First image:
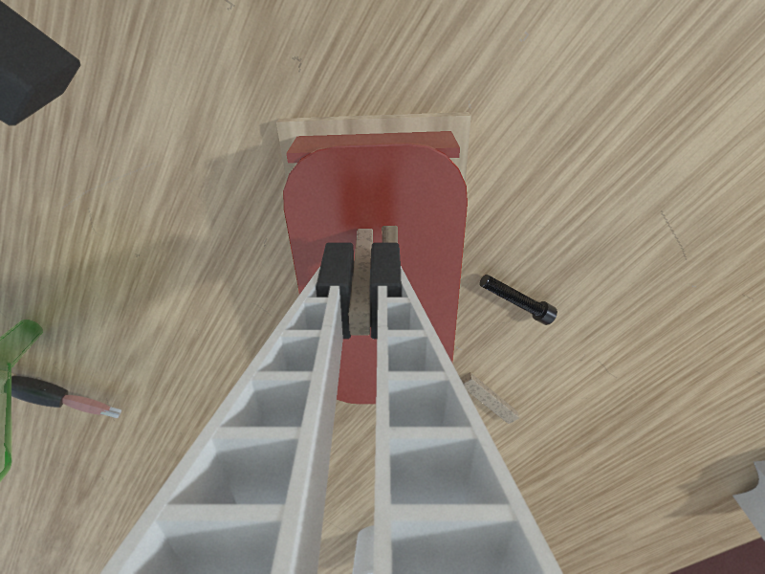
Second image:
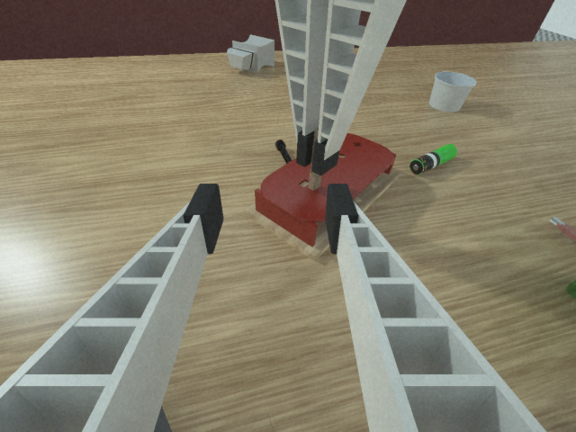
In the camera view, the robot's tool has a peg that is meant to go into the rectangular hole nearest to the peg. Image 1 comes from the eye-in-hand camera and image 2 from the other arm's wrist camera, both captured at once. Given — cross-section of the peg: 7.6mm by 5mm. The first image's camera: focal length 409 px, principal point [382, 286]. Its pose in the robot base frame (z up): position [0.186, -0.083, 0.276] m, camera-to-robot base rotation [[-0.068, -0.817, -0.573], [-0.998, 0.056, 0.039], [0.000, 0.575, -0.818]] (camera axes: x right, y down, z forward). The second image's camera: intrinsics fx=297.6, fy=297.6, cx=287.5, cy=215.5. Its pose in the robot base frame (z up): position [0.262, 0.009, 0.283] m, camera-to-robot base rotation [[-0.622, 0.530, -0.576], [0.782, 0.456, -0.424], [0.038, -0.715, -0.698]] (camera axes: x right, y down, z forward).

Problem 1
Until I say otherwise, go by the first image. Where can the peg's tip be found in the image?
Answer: [365, 238]
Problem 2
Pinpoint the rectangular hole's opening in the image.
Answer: [389, 236]
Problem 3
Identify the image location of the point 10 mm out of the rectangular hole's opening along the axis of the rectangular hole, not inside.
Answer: [390, 251]
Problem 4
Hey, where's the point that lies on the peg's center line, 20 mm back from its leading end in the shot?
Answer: [363, 271]
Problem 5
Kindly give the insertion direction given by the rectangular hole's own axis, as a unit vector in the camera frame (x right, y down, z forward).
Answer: [0.00, -0.57, 0.82]
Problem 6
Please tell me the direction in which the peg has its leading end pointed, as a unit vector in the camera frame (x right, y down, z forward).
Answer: [0.00, -0.58, 0.82]
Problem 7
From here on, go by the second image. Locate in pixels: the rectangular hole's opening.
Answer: [304, 183]
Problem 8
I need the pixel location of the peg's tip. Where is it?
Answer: [314, 187]
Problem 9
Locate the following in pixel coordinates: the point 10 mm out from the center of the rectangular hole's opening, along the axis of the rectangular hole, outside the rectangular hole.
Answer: [305, 171]
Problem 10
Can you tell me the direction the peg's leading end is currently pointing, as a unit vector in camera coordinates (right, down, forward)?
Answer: [-0.04, 0.72, 0.70]
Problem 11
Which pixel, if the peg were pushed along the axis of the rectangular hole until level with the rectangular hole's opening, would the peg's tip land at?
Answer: [314, 188]
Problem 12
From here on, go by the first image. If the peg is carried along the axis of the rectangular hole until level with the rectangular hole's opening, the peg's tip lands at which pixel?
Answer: [365, 237]
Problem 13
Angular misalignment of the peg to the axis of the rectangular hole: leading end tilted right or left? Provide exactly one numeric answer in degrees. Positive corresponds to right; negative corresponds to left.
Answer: 0
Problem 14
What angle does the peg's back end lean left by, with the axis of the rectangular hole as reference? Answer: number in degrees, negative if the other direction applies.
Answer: 0
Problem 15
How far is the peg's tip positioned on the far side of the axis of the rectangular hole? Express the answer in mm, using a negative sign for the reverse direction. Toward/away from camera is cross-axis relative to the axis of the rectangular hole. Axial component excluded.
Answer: 0.5
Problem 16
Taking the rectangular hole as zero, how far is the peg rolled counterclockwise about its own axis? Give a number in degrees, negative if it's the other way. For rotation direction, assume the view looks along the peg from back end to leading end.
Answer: -2
